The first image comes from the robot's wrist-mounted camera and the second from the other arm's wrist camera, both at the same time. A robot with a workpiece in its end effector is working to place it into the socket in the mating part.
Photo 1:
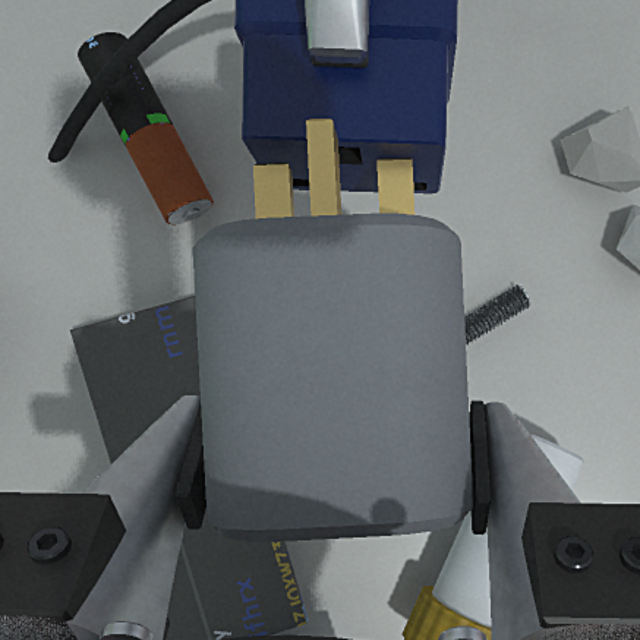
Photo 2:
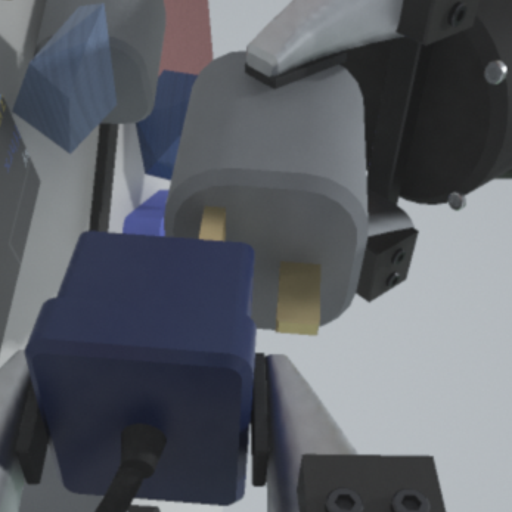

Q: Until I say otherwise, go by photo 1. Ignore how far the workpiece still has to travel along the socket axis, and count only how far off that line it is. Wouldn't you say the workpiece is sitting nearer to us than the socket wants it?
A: Yes
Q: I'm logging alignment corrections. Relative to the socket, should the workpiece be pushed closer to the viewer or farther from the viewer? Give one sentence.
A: It should be pushed farther from the viewer.
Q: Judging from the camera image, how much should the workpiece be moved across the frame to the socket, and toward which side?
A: 4.1 mm toward the right
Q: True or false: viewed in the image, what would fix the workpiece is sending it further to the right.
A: True
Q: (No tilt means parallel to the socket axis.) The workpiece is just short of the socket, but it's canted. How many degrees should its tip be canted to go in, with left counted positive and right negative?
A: -4°
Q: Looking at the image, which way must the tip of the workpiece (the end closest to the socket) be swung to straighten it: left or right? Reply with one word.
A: right
